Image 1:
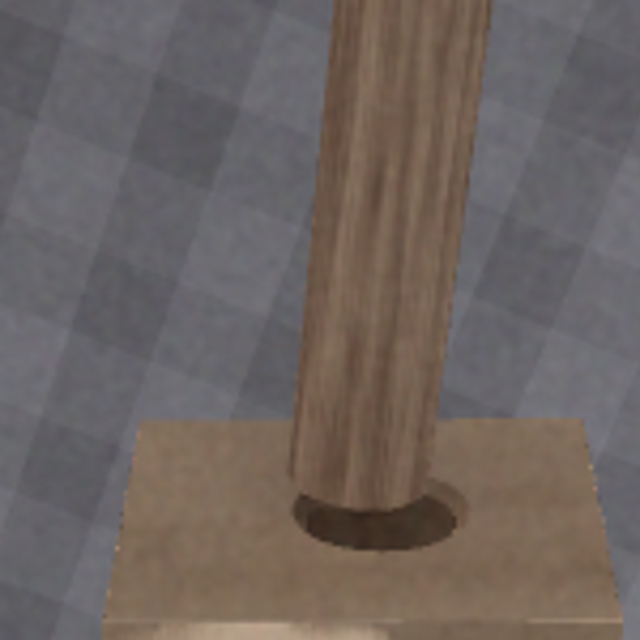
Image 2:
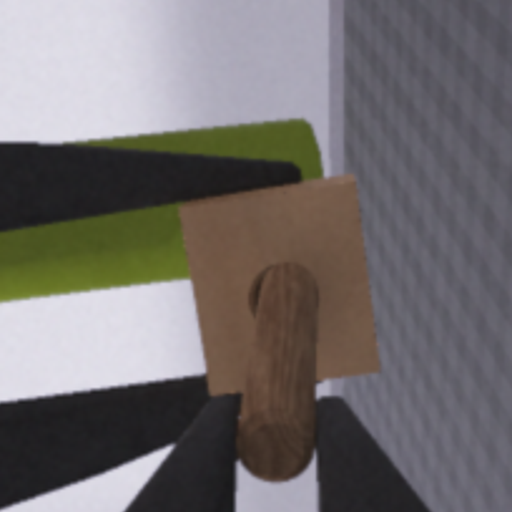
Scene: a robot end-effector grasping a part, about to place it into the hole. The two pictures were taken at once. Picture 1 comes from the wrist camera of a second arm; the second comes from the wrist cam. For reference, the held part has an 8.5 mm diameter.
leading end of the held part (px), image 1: [355, 494]
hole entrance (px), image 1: [381, 509]
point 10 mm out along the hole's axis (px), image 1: [381, 354]
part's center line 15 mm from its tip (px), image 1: [383, 259]
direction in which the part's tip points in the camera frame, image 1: [-0.10, 0.83, 0.55]
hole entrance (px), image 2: [283, 298]
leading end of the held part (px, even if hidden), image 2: [289, 288]
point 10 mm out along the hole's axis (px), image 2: [282, 309]
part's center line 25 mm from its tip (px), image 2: [285, 335]
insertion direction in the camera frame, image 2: [0.04, -0.27, 0.96]
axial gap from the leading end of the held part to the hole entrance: 0.5 mm
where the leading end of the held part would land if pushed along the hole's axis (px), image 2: [289, 287]
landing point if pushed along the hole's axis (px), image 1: [355, 502]

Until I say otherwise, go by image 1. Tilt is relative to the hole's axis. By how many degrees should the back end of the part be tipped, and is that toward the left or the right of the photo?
6.2°, toward the left.

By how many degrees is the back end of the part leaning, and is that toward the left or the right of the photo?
6.2°, toward the right.

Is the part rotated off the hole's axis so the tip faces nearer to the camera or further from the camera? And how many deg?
0.8° further

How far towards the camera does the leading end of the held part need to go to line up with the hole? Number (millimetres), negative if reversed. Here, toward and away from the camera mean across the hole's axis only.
1.0

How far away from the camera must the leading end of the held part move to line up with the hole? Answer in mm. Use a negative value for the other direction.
-1.0

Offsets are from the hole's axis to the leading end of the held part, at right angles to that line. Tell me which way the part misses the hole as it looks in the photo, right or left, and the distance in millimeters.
Left, 1.5 millimeters

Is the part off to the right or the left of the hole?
It's off to the left.

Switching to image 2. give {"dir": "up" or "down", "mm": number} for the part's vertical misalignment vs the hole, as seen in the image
{"dir": "up", "mm": 1.7}

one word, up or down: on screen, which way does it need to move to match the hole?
down
